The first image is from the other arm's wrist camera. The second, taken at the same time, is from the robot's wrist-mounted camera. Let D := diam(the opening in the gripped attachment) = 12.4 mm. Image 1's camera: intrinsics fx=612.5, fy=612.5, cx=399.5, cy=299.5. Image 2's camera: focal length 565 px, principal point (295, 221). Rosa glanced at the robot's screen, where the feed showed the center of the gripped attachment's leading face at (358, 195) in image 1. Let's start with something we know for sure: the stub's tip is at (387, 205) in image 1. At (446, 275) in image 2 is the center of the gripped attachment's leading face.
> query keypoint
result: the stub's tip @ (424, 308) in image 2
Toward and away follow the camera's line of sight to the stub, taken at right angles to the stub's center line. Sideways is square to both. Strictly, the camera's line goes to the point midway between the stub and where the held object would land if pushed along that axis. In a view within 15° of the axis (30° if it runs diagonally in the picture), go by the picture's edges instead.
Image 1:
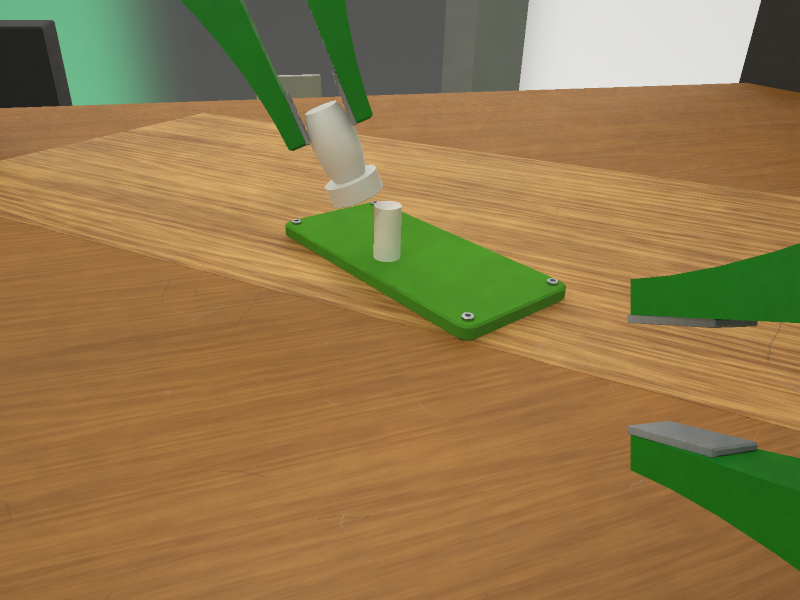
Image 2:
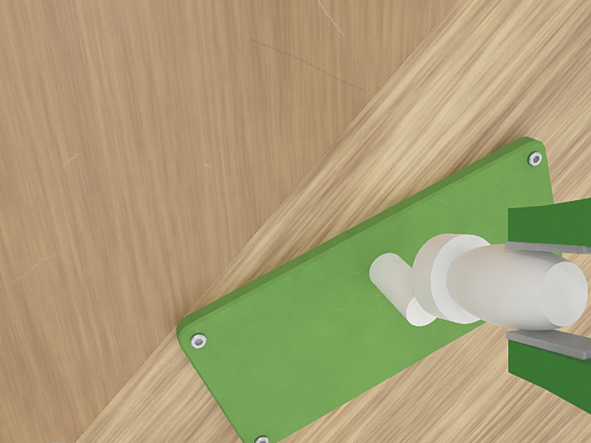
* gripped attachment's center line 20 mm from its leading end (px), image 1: (338, 149)
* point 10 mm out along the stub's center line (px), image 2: (444, 328)
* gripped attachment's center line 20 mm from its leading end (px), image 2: (501, 284)
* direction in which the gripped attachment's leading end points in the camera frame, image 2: [-0.39, -0.01, 0.92]
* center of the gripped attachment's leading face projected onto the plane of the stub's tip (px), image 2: (437, 268)
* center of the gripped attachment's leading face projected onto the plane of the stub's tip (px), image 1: (358, 205)
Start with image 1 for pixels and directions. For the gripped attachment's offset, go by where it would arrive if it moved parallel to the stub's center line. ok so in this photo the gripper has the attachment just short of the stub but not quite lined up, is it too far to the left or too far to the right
too far to the left
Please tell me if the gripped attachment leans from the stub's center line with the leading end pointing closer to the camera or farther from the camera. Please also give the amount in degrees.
0 degrees
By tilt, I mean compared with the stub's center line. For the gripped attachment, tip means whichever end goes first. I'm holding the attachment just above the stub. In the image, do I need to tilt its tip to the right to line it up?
No
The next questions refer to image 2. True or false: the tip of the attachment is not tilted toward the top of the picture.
True
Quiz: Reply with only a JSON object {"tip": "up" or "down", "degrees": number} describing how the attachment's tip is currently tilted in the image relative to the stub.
{"tip": "down", "degrees": 19}
